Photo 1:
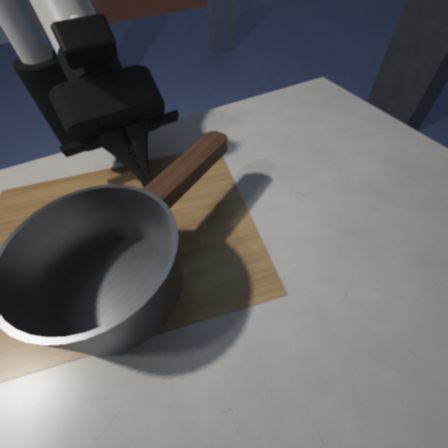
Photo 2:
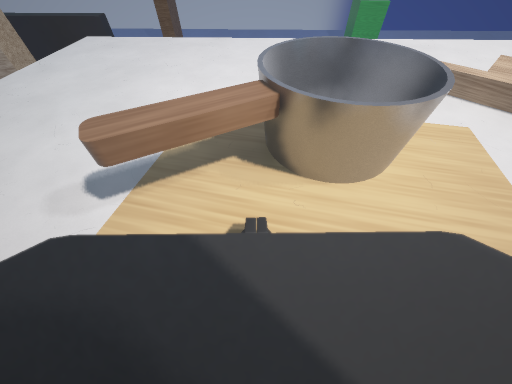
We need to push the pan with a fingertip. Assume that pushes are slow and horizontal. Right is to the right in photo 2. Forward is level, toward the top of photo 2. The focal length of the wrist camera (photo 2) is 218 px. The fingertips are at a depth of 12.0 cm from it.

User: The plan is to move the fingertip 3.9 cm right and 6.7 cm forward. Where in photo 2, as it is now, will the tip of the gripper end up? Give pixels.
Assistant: (308, 151)

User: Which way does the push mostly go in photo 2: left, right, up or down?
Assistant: up

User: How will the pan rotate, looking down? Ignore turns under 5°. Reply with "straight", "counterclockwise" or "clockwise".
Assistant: straight

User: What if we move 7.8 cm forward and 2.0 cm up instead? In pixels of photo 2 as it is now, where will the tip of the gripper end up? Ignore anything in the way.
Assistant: (255, 120)
